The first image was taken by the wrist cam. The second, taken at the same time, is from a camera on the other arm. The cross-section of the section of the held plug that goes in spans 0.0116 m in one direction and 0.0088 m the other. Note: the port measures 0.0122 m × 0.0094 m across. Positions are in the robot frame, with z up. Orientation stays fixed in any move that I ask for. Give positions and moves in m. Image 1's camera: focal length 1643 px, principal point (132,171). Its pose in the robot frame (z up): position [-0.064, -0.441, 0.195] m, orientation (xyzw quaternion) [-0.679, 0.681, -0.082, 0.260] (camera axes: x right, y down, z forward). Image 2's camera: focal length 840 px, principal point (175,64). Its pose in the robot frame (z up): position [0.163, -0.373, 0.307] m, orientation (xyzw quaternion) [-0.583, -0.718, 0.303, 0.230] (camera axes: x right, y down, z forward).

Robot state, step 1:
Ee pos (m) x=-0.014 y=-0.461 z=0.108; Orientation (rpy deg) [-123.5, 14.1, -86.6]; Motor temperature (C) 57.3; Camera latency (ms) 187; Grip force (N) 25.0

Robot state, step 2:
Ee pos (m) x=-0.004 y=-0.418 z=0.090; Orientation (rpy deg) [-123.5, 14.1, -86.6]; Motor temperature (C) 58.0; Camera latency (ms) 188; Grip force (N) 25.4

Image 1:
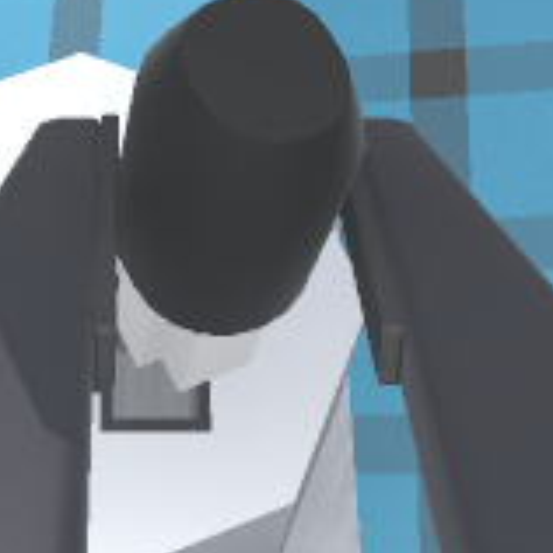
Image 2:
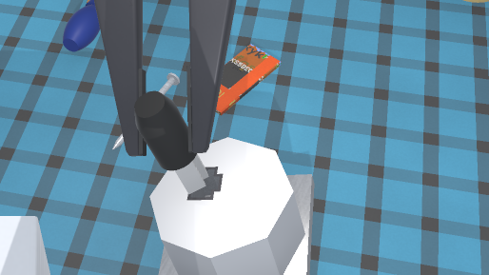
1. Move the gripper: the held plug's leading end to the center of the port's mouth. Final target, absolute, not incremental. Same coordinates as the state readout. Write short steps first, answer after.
Now at x=-0.004 y=-0.418 z=0.090
Move by x=-0.001 y=0.003 z=-0.003
x: -0.004 - 0.001 = -0.005
y: -0.418 + 0.003 = -0.415
z: 0.090 - 0.003 = 0.087
Answer: x=-0.005 y=-0.415 z=0.087
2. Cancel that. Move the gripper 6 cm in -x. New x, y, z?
x=-0.064 y=-0.418 z=0.090
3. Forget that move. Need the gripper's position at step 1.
x=-0.014 y=-0.461 z=0.108
